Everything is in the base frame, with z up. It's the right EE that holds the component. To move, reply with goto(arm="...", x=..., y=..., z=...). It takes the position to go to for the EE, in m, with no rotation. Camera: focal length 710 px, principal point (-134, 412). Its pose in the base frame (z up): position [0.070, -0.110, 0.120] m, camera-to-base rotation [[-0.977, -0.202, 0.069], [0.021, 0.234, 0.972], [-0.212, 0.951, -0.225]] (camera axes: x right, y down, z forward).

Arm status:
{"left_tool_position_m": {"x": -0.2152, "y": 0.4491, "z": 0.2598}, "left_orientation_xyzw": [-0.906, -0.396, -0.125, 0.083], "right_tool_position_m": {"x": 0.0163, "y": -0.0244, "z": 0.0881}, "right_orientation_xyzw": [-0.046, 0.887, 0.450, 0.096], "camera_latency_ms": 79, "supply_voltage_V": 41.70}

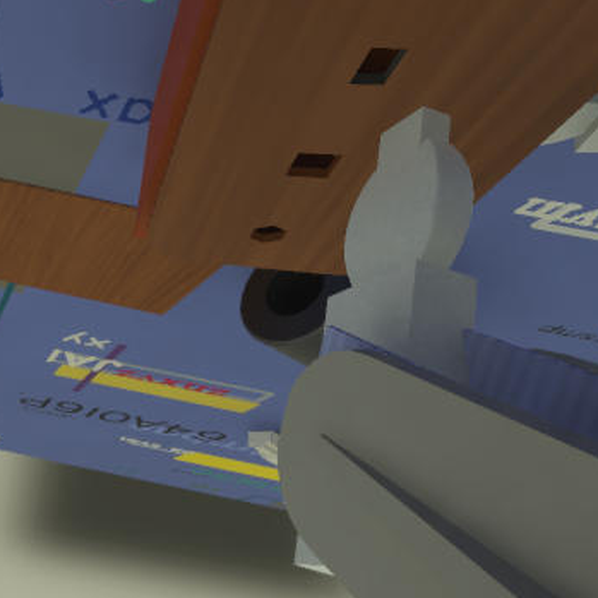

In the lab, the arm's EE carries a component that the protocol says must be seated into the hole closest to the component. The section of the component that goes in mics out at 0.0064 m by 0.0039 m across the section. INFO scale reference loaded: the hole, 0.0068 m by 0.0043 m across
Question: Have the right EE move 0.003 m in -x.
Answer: goto(arm="right", x=0.0133, y=-0.0244, z=0.0881)
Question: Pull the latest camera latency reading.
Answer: 79 ms
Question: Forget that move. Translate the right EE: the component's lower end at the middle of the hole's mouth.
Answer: goto(arm="right", x=0.0207, y=-0.0231, z=0.0790)
